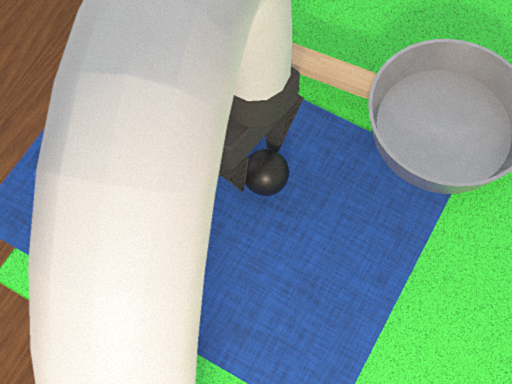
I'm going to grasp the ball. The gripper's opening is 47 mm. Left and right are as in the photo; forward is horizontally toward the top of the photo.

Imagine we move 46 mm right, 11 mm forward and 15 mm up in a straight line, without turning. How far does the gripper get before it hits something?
About 3 mm
